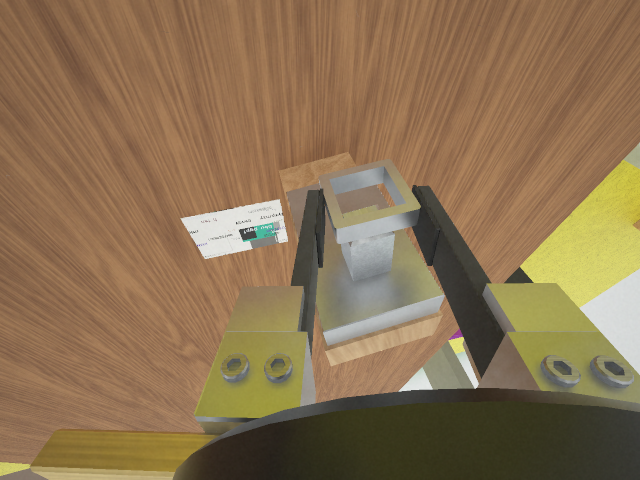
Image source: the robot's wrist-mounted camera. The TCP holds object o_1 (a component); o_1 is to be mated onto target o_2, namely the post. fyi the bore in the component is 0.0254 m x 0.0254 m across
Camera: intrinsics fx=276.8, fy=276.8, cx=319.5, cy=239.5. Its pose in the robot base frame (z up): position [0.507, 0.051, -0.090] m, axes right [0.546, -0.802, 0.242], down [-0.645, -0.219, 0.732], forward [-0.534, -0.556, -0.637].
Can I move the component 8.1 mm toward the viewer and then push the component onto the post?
Not yet. Twist the component 2.7 degrees anticlockwise, as seen from its back end. Then make that move, and push it straight on.
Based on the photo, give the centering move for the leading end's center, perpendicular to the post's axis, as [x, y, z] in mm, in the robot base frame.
[-2.1, 2.3, 7.5]
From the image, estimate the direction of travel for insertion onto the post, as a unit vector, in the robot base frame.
[-0.74, -0.68, 0.00]
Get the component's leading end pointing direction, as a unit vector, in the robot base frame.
[-0.74, -0.68, 0.00]
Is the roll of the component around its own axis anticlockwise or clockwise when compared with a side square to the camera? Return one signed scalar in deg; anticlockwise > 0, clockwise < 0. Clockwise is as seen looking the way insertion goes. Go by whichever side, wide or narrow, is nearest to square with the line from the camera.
16.7
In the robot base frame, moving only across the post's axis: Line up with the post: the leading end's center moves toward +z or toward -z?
+z
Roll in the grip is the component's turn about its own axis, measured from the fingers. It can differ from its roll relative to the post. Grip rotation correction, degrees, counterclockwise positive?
-13.1°
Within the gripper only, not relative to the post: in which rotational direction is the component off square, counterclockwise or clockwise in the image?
Counterclockwise
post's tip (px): (364,221)
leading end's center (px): (365,207)
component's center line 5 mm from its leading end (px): (365,198)
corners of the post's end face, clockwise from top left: (342,214), (375,204), (388,229), (353,239)
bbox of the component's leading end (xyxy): [320, 175, 418, 245]
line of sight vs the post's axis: 42.4 degrees
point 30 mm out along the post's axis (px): (363,162)
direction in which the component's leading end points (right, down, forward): [0.14, 0.62, 0.77]
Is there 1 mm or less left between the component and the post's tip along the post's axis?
yes
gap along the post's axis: 0.5 mm
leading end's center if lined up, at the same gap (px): (364,220)
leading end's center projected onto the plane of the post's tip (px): (365,207)
